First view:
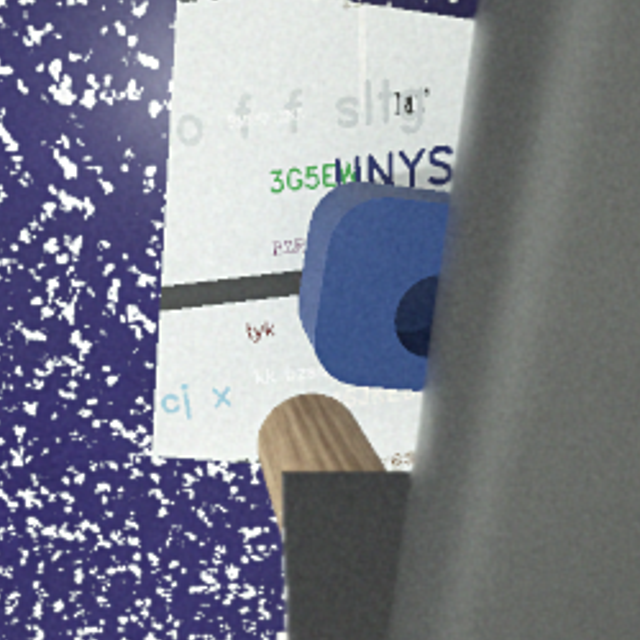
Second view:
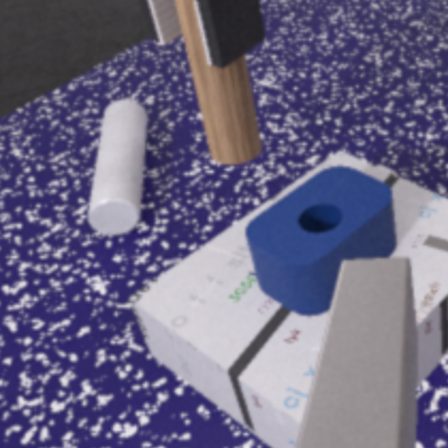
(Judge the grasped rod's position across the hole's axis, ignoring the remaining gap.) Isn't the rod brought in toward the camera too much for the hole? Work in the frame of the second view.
Yes

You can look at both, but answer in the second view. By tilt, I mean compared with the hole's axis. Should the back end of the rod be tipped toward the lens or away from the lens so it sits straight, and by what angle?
Toward the lens, 2°

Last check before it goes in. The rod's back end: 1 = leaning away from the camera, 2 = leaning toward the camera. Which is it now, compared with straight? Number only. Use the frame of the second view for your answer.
1

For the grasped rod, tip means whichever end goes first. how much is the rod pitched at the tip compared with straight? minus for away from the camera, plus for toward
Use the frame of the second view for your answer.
+2°

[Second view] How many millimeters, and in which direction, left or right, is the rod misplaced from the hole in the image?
25.4 mm, left

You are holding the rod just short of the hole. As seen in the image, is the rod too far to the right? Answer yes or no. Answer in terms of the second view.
No

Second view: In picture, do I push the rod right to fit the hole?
Yes
